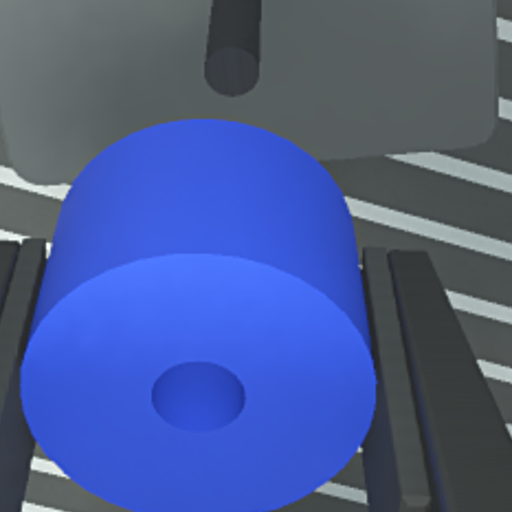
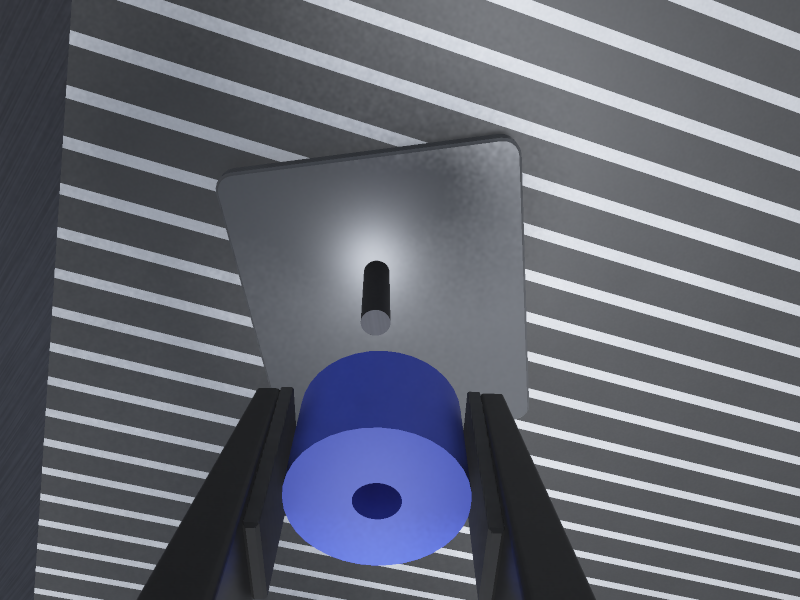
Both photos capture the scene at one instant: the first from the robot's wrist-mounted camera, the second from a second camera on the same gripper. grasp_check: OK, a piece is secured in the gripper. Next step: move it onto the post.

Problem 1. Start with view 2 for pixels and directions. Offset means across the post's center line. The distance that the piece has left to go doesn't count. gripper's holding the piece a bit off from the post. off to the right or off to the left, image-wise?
to the right
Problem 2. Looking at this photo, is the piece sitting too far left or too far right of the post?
It's sitting too far right.
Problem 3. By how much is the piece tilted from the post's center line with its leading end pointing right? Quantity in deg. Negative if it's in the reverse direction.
+1
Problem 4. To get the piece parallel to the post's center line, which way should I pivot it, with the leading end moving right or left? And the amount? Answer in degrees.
Left, 1 degree
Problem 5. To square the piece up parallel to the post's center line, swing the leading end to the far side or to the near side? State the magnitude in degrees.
0 degrees
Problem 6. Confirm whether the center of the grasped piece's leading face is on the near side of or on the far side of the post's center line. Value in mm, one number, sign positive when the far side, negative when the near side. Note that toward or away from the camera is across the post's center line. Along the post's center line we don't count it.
-0.7
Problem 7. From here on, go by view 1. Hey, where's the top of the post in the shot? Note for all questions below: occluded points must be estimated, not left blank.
(231,72)
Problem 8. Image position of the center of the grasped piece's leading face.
(205,246)
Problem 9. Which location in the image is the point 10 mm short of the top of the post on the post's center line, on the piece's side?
(228,112)
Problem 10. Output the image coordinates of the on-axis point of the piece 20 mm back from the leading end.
(198,391)
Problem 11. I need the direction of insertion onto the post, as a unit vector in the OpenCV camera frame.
[0.03, -0.47, 0.88]
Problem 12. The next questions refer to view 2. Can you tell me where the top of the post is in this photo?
(375,322)
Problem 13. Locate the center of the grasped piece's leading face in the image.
(380,416)
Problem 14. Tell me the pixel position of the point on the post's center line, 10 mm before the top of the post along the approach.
(375,345)
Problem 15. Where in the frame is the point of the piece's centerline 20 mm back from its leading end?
(377,498)
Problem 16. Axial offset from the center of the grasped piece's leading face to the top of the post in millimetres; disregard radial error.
35.5 mm
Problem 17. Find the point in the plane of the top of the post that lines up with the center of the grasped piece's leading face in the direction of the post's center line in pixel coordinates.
(381,320)
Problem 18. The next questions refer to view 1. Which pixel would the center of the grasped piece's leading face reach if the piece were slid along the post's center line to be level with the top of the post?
(220,76)
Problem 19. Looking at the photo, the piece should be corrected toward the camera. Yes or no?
Yes
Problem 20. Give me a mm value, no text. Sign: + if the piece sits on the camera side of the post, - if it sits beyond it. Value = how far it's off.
-0.8
